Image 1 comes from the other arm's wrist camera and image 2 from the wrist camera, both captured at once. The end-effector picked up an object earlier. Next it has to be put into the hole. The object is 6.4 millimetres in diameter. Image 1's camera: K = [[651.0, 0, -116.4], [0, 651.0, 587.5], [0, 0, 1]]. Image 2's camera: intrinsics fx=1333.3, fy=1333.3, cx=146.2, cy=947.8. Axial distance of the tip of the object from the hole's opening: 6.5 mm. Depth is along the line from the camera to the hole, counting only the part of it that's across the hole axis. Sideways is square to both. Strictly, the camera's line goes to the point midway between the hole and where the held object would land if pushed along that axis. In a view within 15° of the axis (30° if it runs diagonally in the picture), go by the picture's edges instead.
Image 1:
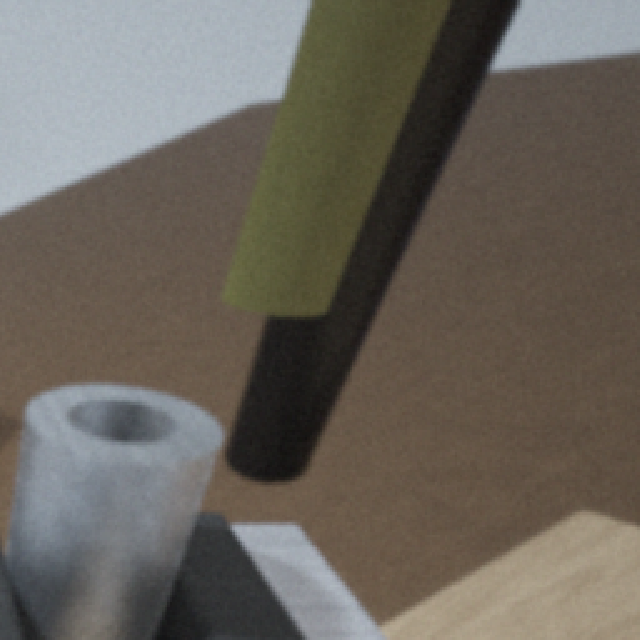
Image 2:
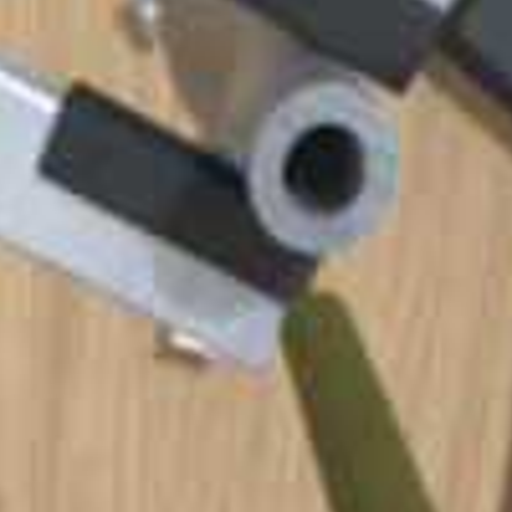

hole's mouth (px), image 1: [121, 420]
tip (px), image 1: [273, 302]
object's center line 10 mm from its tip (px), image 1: [337, 119]
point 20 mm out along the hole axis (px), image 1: [213, 36]
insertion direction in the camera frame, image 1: [0.00, 0.79, 0.62]
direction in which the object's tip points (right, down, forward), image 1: [0.00, 0.79, 0.62]
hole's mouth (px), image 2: [324, 171]
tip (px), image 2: [315, 328]
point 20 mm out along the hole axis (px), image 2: [357, 236]
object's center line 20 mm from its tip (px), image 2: [346, 415]
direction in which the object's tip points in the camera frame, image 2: [-0.02, -0.67, 0.74]
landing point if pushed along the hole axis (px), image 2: [307, 305]
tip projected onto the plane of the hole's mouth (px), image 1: [240, 396]
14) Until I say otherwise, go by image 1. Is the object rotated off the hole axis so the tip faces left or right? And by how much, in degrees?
0°
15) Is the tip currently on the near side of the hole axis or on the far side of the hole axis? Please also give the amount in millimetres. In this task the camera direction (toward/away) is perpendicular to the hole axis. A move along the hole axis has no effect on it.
8.1 mm to the far side
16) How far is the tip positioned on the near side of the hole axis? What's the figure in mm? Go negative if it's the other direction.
-8.1
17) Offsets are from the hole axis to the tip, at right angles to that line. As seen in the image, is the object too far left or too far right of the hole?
Too far right
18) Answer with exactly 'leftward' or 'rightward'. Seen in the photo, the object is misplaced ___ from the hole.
rightward
